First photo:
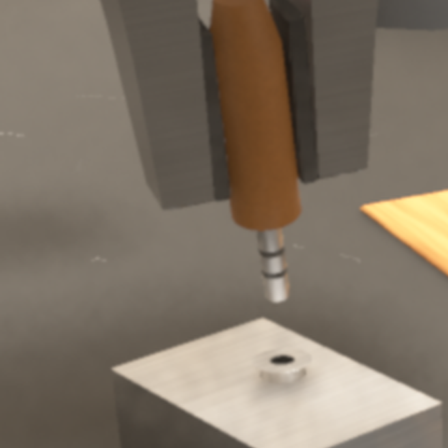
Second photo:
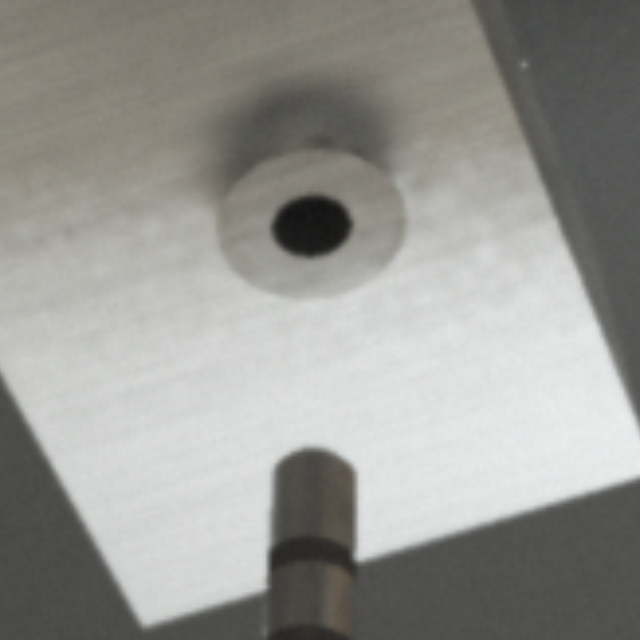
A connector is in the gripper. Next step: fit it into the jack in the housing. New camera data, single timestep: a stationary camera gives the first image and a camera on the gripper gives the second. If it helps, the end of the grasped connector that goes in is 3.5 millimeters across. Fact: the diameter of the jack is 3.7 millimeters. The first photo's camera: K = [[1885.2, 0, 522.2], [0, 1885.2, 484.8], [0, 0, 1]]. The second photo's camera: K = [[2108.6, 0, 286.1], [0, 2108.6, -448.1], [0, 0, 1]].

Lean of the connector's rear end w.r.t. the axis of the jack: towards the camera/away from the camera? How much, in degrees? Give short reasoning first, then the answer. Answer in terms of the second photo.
If it were straight, the connector would be seen about 48° from end-on
It's seen about 58° from end-on
Its rear end leans 58 - 48 = 10° away from the camera, so its tip points towards the camera
Final answer: 10° away
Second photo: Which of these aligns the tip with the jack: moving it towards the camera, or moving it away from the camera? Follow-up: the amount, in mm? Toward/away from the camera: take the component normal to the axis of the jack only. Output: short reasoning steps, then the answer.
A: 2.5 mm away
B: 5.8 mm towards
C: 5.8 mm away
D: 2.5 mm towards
The second photo: tip at [314, 462], jack at [312, 225]
The first photo: tip at [277, 297], jack at [282, 360]
Let g be the gap along the axis, d the offset away from the second photo's camera, and s the offset to the right in the second photo
s ≈ -0.9 mm
In the second photo it looks 9.2 mm out along the axis: 0.67 g + 0.74 d = 9.2
In the first photo it looks 8.9 mm out along the axis: 0.91 g - 0.38 d + 0.14 s = 8.9
Solving: g = 11.0 mm, d = 2.5 mm
Final answer: D
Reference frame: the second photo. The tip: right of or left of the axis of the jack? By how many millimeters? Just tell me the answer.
0.9 mm left
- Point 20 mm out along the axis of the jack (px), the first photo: [272, 230]
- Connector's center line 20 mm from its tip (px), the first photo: [261, 174]
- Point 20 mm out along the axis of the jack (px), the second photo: [351, 609]
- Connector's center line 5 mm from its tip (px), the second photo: [311, 580]
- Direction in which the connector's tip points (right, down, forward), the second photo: [0.04, -0.57, 0.82]
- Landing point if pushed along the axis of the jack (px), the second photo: [297, 270]
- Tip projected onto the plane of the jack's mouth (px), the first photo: [283, 367]
